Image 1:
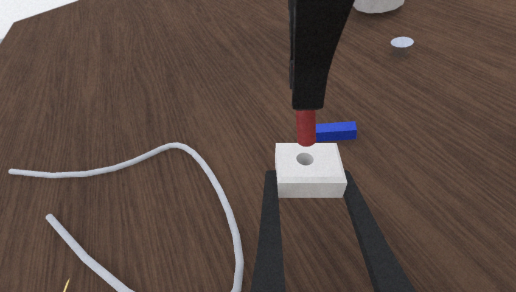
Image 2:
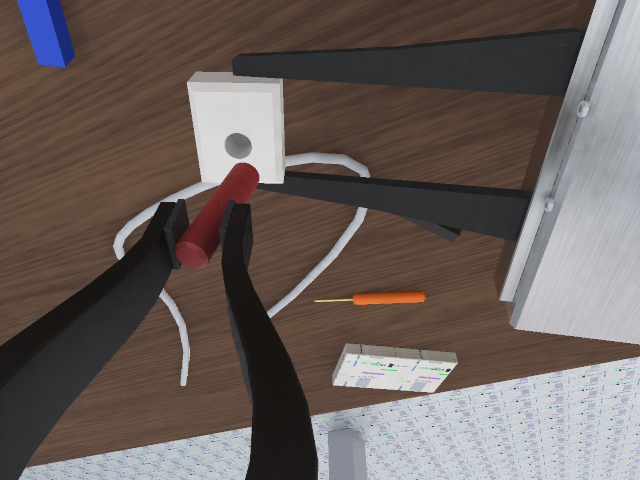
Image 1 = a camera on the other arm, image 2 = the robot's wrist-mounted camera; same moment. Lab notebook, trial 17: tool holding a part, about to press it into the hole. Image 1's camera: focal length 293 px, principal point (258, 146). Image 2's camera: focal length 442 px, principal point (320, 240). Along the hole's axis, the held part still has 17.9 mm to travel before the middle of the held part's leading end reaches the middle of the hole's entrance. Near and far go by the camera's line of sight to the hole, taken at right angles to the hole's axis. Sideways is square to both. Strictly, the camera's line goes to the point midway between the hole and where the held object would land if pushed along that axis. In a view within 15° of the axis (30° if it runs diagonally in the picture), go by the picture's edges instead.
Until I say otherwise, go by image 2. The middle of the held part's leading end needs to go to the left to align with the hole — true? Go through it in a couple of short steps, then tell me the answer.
Tip at (247, 173), hole at (238, 146)
Gap along the axis ≈ 17.9 mm
Pushed straight in, it lands at (253, 151)
Its miss has a component of 16.4 px to the right
Scale that way ≈ 2.86 px/mm
Offset = 16.4 / 2.86 = 5.7 mm
Answer: yes

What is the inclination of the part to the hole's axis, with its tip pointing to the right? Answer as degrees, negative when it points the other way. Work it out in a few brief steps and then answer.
Tip at (247, 173)
30 mm back along its center line: (208, 230)
If it were straight, that would be at (232, 222)
The difference has a component of 20.2 px to the left
At about 3.74 px/mm, that's 20.2 / 3.74 = 5.4 mm
Its tail end leans asin(5.4 / 30) = 10° that way, so its tip points to the right
Answer: 10

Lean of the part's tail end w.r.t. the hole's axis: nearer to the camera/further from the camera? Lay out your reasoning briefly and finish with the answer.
Tip at (247, 173)
30 mm back along its center line: (208, 230)
If it were straight, that would be at (232, 222)
The difference has a component of 17.7 px further from the camera
At about 3.0 px/mm, that's 17.7 / 3.0 = 5.9 mm
Its tail end leans asin(5.9 / 30) = 11° that way, so its tip points nearer to the camera
Answer: further
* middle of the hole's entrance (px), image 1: (304, 158)
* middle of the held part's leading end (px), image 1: (306, 143)
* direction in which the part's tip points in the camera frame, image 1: [0.12, 0.85, 0.51]
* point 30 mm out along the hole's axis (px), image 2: (223, 185)
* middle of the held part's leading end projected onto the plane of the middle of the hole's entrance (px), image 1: (302, 166)

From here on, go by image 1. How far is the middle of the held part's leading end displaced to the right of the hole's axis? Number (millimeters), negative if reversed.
-0.5
